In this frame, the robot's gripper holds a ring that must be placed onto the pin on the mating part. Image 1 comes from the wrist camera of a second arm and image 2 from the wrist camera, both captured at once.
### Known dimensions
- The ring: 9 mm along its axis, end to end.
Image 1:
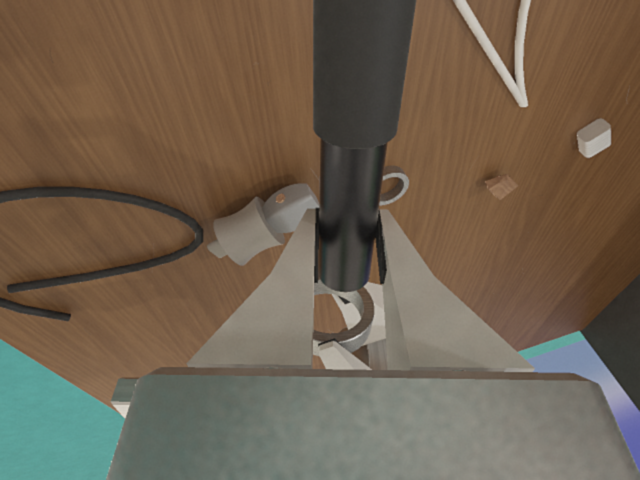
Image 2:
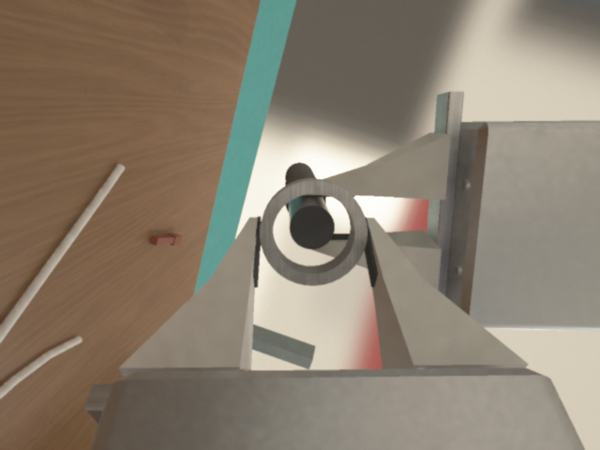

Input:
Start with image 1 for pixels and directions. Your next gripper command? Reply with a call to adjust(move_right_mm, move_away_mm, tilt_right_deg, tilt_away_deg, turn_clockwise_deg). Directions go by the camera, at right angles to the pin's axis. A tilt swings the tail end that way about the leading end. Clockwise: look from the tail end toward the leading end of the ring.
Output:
adjust(4.8, -1.1, 3, 1, 0)
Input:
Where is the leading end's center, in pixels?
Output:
x=329, y=304
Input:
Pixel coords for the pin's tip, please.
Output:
x=344, y=272
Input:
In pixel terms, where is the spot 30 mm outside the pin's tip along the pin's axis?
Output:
x=340, y=324
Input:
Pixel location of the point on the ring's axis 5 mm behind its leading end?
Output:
x=328, y=312
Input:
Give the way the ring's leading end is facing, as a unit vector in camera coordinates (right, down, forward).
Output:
[0.06, -0.75, -0.66]
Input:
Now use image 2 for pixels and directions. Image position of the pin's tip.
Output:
x=312, y=227
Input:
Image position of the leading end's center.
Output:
x=311, y=228
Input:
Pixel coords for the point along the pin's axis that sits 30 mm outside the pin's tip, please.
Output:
x=317, y=250
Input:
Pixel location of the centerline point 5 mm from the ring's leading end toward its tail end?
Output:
x=312, y=231
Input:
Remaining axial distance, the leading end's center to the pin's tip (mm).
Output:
19.5 mm
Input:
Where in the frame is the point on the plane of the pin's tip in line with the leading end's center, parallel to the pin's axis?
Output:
x=308, y=216
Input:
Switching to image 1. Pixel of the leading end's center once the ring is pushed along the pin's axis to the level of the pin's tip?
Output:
x=330, y=269
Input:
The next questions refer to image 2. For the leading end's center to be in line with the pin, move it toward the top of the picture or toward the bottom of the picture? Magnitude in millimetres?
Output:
down, 4.7 mm
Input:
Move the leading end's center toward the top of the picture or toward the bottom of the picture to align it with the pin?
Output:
down
